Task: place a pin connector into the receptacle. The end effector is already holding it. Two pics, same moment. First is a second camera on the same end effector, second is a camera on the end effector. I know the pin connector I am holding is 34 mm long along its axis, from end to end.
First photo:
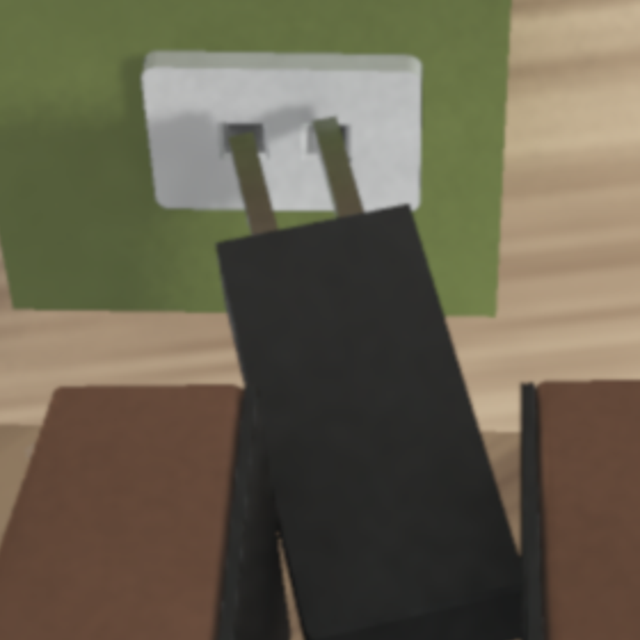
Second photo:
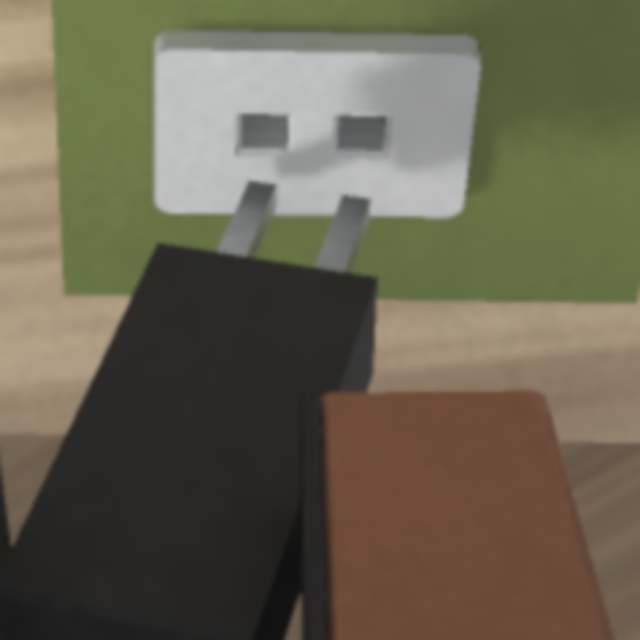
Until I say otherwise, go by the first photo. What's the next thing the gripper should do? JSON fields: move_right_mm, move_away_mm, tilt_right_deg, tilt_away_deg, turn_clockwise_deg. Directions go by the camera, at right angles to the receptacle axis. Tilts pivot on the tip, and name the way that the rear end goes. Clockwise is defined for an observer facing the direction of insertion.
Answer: {"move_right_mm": 0.1, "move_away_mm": 2.6, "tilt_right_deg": -16, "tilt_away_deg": -6, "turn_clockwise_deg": 2}
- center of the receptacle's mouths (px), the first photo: (284, 142)
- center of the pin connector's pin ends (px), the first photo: (283, 134)
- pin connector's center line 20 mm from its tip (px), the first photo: (357, 407)
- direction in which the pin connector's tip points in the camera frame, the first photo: [-0.25, -0.77, 0.58]
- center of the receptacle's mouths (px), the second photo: (313, 136)
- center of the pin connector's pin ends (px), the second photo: (309, 200)
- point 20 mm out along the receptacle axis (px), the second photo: (323, 425)
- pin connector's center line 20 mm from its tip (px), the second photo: (210, 446)
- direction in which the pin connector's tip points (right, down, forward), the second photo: [0.25, -0.58, 0.77]
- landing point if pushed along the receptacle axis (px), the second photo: (308, 172)
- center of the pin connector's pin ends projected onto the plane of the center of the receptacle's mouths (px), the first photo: (285, 110)
